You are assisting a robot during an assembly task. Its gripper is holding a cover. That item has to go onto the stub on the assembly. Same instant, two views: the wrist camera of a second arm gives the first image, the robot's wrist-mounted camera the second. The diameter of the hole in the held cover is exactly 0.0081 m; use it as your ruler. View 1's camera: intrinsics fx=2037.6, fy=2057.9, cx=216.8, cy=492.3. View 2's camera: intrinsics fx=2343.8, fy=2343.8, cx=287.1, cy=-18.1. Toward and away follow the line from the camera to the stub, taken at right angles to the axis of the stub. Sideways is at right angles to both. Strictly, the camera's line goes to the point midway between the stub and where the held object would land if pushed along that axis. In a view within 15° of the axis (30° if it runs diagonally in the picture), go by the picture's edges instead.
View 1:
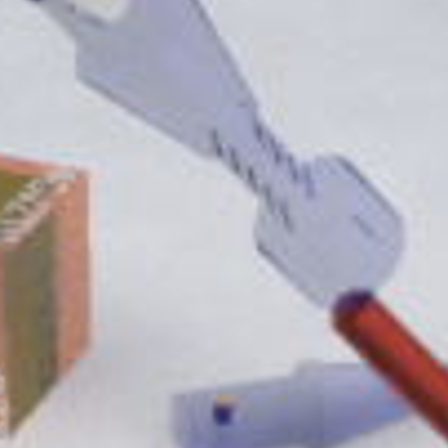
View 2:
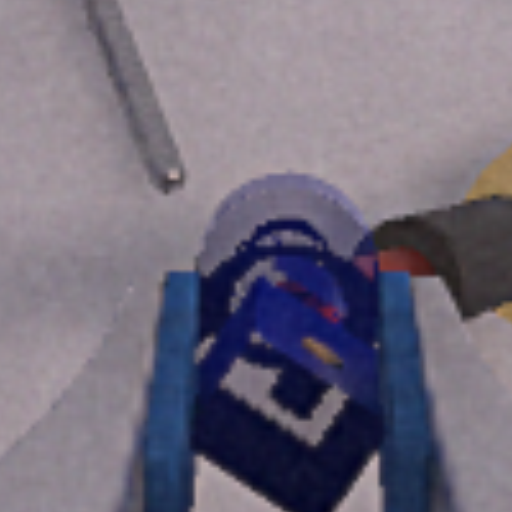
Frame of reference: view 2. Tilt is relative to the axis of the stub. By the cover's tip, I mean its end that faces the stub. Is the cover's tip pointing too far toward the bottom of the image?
No
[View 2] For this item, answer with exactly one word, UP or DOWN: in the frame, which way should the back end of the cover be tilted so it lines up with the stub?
UP
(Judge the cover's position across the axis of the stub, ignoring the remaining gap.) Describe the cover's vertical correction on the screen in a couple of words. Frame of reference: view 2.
Move it down
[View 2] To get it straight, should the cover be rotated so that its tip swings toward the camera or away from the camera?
Toward the camera
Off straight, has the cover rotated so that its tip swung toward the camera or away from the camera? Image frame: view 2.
Away from the camera
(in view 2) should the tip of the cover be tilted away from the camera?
no
